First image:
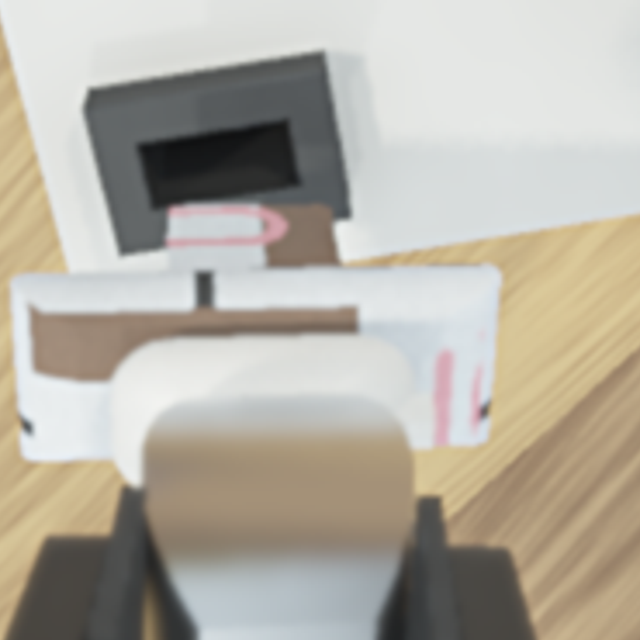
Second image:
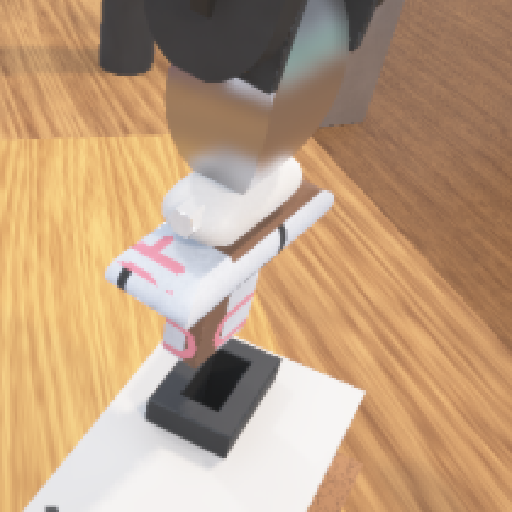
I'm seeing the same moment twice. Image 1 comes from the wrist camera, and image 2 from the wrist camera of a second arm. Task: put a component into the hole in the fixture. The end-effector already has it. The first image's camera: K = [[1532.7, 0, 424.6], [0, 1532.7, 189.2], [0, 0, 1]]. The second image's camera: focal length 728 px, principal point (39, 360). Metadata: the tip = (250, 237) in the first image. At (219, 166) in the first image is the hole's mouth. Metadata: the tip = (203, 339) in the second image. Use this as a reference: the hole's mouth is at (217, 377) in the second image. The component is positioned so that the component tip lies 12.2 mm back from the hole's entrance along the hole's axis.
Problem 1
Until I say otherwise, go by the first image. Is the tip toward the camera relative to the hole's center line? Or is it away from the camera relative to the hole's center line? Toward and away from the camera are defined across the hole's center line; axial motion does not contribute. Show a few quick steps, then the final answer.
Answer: The first image: tip at (250, 237), hole at (219, 166)
The second image: tip at (203, 339), hole at (217, 377)
Let g be the gap along the axis, d the offset away from the first image's camera, and s the offset to the right in the first image
s ≈ 4.1 mm
In the first image it looks 7.4 mm out along the axis: 0.4 g + 0.92 d - 0.03 s = 7.4
In the second image it looks 7.1 mm out along the axis: 0.7 g + 0.36 d - 0.62 s = 7.1
Solving: g = 12.3 mm, d = 2.8 mm
Answer: Away

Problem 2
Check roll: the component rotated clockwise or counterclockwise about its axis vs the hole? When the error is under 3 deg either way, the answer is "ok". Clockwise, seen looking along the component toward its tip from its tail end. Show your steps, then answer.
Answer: Across its tip, its midline runs from (178, 238) to (320, 236)
Matched to the hole, that would run from (179, 250) to (319, 224)
So it's rolled about 11° clockwise
Answer: Clockwise

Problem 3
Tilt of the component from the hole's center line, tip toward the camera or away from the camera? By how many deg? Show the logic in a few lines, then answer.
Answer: Tip at (250, 237)
50 mm back along its center line: (272, 499)
If it were straight, that would be at (233, 508)
The difference has a component of 10.4 px toward the camera
At about 10.37 px/mm, that's 10.4 / 10.37 = 1.0 mm
Its tail end leans asin(1.0 / 50) = 1° that way, so its tip points away from the camera
Answer: Away, 1 deg

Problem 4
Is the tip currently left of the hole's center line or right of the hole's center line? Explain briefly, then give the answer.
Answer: Tip at (250, 237), hole at (219, 166)
Gap along the axis ≈ 12.2 mm
Pushed straight in, it lands at (252, 192)
Its miss has a component of 35.1 px right
Scale that way ≈ 8.63 px/mm
Offset = 35.1 / 8.63 = 4.1 mm
Answer: Right

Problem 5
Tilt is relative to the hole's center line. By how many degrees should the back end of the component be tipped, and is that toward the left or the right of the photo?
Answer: 3°, toward the left.

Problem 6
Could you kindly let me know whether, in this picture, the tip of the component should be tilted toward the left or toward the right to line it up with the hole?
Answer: The tip should be tilted toward the right.
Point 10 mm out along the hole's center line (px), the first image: (215, 202)
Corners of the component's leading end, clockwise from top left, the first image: (177, 206), (321, 204), (320, 267), (178, 270)
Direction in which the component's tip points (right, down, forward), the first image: [-0.14, -0.39, 0.91]
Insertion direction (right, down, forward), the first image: [-0.08, -0.41, 0.91]
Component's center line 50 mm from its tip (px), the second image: (246, 124)
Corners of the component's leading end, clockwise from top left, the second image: (165, 350), (211, 311), (240, 328), (195, 369)
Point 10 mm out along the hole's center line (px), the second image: (225, 345)
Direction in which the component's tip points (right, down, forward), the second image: [0.04, 0.65, 0.76]
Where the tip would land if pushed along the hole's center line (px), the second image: (194, 378)
